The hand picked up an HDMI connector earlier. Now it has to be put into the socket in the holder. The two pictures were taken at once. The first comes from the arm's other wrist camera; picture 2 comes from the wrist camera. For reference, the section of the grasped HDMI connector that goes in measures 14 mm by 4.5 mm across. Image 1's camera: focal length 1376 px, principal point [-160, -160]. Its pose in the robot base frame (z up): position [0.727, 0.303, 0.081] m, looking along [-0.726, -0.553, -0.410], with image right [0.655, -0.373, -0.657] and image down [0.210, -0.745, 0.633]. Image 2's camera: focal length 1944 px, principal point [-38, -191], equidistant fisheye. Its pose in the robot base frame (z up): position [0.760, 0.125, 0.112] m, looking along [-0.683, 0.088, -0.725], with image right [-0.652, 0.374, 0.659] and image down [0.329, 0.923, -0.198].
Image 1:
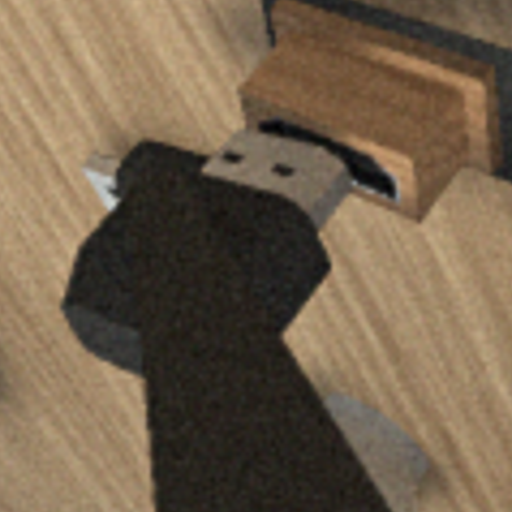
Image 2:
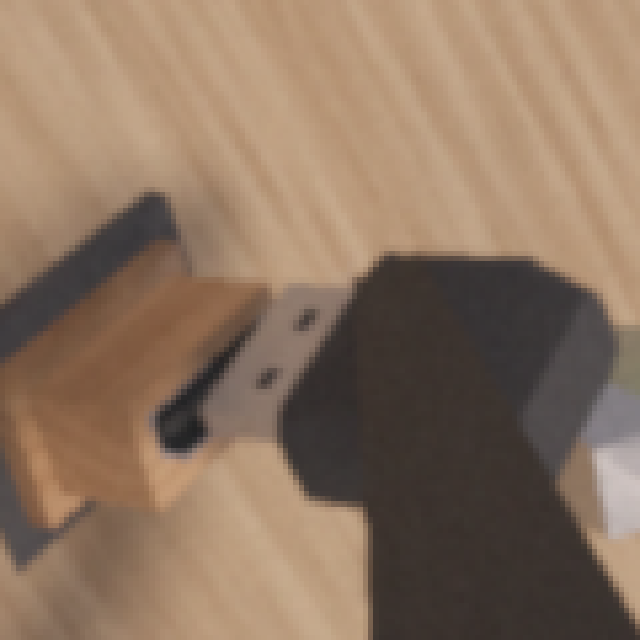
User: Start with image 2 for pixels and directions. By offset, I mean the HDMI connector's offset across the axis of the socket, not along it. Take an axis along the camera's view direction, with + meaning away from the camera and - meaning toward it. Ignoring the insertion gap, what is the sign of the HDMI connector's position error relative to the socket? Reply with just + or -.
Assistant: +
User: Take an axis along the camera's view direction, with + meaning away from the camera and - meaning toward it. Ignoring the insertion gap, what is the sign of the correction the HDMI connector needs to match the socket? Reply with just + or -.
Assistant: -
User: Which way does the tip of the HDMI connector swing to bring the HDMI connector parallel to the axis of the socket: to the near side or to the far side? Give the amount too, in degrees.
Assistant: 0°
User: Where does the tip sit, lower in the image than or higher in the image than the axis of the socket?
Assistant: Higher
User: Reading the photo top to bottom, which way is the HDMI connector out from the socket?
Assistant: Toward the top
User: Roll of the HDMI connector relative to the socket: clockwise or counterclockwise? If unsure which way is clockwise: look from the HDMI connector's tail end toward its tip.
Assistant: Counterclockwise
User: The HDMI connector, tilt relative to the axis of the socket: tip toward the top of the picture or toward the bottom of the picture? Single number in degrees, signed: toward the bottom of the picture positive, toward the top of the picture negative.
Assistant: 0
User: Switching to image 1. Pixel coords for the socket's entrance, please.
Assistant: [325, 154]
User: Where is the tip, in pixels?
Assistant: [288, 152]
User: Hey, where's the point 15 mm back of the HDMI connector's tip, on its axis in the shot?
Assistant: [203, 255]
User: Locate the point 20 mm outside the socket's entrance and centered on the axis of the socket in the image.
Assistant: [212, 296]
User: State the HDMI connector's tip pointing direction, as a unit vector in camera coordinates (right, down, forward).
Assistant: [0.69, -0.55, 0.46]
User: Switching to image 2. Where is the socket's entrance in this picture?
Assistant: [216, 394]
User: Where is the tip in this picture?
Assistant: [253, 365]
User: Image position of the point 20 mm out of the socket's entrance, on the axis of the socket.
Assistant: [439, 417]
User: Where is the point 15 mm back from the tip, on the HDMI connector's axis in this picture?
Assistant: [417, 380]
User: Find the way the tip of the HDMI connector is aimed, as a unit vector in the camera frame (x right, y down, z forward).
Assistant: [-0.69, 0.10, 0.71]
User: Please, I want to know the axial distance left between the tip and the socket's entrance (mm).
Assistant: 1
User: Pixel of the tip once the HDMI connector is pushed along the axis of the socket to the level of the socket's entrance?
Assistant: [240, 364]
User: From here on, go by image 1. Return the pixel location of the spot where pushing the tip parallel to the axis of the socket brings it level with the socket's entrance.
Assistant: [294, 144]
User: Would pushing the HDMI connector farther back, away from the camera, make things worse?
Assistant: Yes
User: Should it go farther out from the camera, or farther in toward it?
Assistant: Farther in toward the camera, 2 mm.
